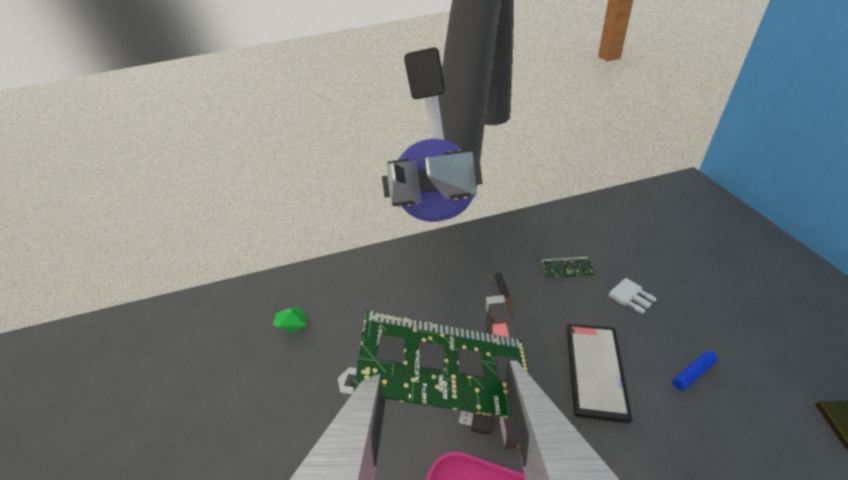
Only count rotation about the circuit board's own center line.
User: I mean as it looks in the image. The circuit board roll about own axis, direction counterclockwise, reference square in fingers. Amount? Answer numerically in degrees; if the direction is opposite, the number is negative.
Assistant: -17.4
